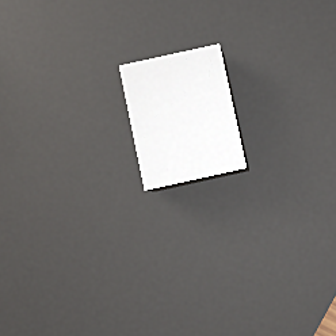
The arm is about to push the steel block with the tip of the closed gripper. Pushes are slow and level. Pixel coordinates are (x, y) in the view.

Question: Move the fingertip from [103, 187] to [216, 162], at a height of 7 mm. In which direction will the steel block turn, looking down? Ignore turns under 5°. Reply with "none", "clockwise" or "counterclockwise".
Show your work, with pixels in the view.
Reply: In the view, it goes mostly right.
The center of mass is at [186, 120].
The push's line passes below the center of mass.
Pushing right, below the center of mass, turns it counterclockwise.
Answer: counterclockwise
